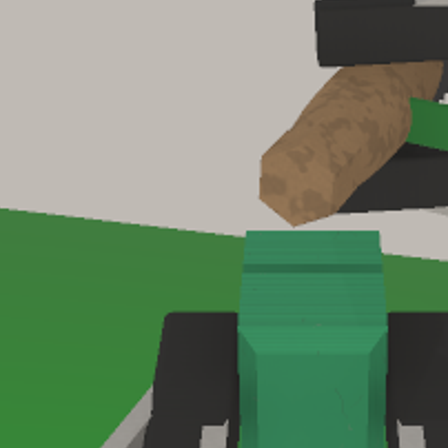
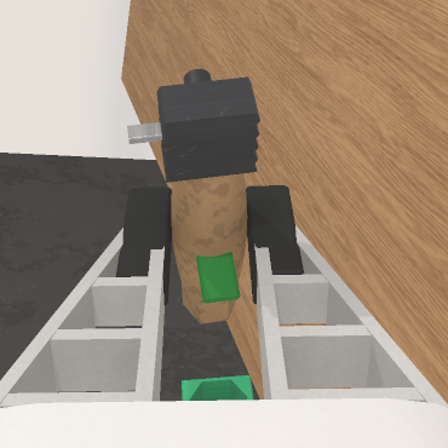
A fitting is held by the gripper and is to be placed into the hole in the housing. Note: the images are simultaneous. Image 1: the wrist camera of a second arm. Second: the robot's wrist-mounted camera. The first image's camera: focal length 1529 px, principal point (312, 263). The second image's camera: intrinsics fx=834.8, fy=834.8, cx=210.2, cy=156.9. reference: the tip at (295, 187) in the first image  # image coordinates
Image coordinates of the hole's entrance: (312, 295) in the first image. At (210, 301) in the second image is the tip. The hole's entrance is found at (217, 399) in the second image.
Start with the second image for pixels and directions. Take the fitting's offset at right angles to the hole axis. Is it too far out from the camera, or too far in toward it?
Too far out from the camera, 2 mm.
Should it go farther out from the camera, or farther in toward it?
Farther in toward the camera, 2 mm.
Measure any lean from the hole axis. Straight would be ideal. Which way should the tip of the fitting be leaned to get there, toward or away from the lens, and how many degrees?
Toward the lens, 21°
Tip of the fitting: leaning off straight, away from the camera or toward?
Away
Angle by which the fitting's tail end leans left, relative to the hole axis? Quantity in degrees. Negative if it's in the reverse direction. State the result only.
-1
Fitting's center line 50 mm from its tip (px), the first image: (407, 68)
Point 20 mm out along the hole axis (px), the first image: (312, 218)
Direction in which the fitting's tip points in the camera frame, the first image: [-0.35, 0.43, -0.83]
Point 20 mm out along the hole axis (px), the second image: (213, 338)
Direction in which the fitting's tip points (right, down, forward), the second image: [0.01, 0.63, 0.78]
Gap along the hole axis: 29 mm
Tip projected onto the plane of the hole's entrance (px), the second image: (216, 392)
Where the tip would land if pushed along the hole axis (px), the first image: (293, 293)
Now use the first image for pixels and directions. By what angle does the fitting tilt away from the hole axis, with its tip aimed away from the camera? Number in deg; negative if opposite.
-1
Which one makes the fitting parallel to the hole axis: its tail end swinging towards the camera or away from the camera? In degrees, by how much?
Towards, 1°
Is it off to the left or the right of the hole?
left
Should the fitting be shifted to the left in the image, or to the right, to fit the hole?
It should be shifted to the right.
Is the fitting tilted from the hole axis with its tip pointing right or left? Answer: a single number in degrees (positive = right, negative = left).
-21
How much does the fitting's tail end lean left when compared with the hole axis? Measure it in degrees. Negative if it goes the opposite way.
-21
